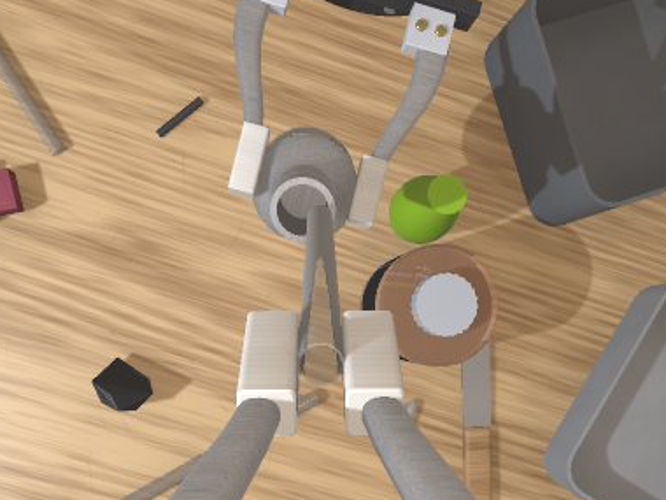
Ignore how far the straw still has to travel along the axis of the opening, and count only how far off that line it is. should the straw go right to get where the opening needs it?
no
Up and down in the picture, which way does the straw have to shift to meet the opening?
Up
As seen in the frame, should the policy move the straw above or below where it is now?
Above
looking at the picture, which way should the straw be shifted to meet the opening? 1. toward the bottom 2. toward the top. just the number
2
